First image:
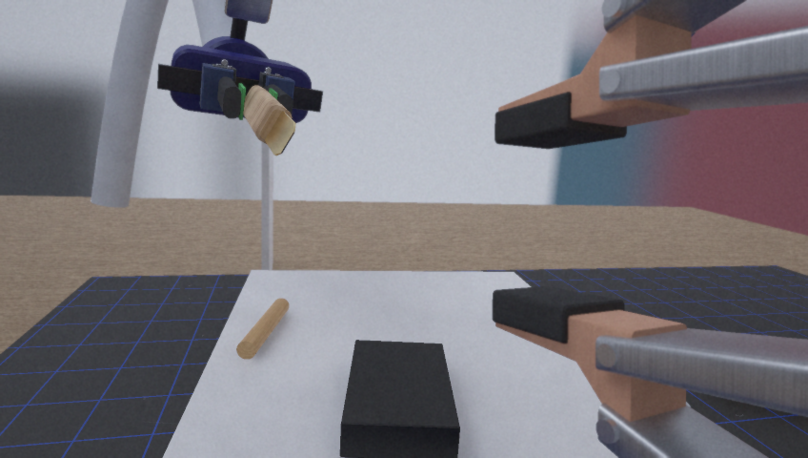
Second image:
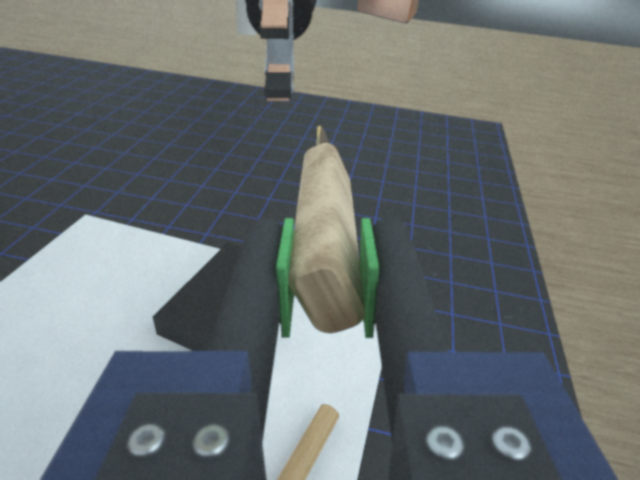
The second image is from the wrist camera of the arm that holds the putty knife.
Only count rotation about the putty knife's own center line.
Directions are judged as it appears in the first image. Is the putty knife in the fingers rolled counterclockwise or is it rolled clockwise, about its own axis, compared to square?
Clockwise
